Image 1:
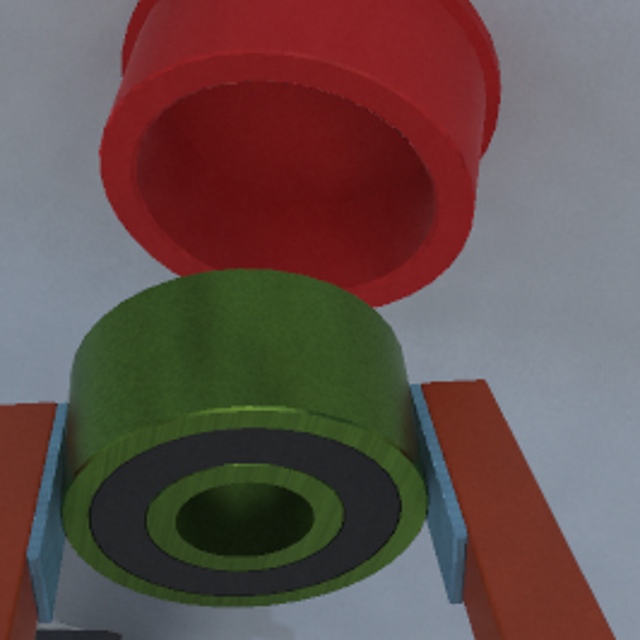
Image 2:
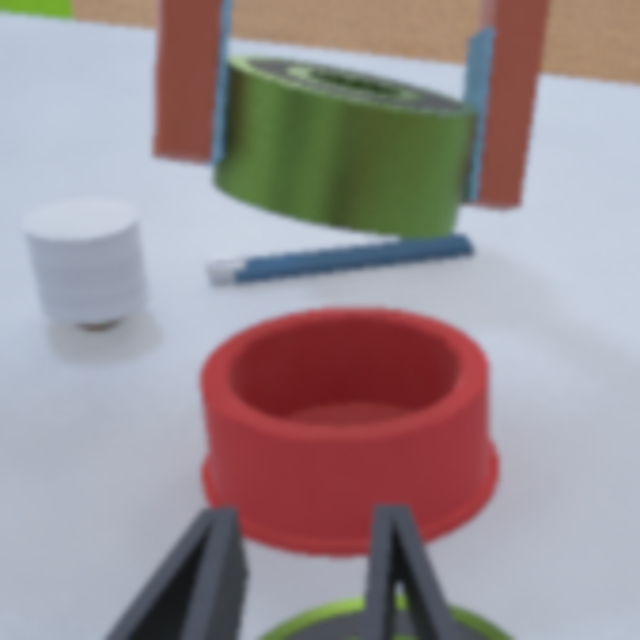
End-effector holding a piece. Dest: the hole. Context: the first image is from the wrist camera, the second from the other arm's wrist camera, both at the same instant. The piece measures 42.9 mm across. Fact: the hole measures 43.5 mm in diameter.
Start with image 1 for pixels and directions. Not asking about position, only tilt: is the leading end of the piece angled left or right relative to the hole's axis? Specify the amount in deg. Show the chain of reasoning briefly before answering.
Leading end at (237, 387)
20 mm back along its center line: (244, 521)
If it were straight, that would be at (204, 528)
The difference has a component of 37.1 px right
At about 8.5 px/mm, that's 37.1 / 8.5 = 4.4 mm
Its rear end leans asin(4.4 / 20) = 13° that way, so its leading end points left
Final answer: 13 degrees left

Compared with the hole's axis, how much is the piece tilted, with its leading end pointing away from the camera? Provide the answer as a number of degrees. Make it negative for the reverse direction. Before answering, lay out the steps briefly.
If it were straight, the piece would be seen about 59° from end-on
It's seen about 51° from end-on
Its rear end leans 59 - 51 = 8° towards the camera, so its leading end points away from the camera
Final answer: 8
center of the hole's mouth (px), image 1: (281, 201)
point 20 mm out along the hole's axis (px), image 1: (255, 312)
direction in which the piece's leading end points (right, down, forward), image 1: [-0.03, -0.76, 0.65]
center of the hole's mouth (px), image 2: (345, 366)
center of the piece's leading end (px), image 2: (335, 202)
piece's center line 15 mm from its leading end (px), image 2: (350, 114)
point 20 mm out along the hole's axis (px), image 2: (339, 267)
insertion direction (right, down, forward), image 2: [-0.01, 0.81, 0.58]
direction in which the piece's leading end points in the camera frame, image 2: [-0.21, 0.88, 0.42]
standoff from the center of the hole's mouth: 32.1 mm
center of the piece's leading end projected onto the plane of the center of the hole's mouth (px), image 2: (345, 366)
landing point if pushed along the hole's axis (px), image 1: (281, 202)

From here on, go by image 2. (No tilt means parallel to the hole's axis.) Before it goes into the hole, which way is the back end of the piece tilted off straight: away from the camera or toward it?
The back end is tilted 9° away from the camera.

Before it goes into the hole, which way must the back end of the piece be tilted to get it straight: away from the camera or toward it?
The back end must be tilted 9° toward the camera.

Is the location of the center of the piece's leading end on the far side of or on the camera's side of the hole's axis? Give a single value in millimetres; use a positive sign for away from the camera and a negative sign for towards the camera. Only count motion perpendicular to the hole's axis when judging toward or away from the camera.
-0.1
